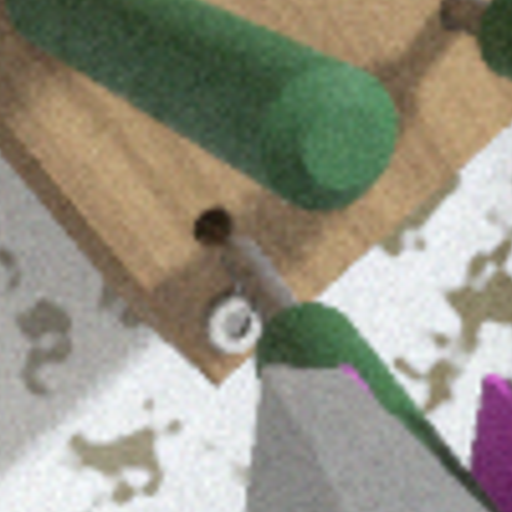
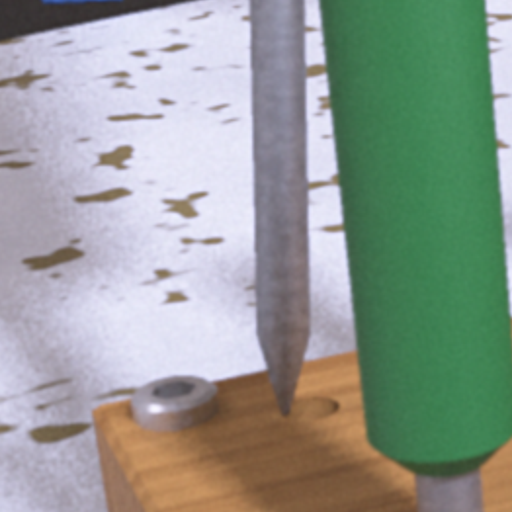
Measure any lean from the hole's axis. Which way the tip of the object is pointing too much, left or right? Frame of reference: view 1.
It points too much to the right.
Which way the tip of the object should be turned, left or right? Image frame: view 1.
It should be turned to the left.
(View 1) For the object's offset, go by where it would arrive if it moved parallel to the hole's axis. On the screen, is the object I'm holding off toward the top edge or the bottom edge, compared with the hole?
bottom
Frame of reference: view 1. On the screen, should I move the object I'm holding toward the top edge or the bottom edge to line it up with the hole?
top
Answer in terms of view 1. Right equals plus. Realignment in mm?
-1.6 mm
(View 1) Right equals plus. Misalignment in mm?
1.6 mm
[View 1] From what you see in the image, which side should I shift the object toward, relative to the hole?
The left
